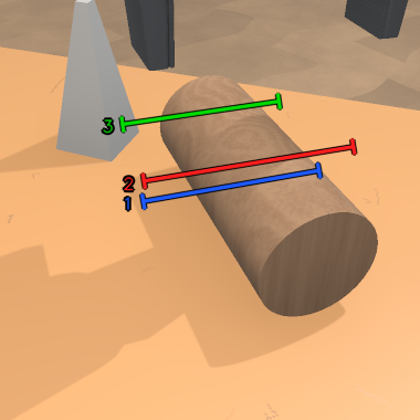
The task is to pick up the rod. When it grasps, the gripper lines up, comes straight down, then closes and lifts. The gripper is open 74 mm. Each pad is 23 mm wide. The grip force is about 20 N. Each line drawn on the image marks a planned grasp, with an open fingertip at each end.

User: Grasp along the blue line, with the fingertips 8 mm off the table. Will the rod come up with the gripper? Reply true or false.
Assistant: true
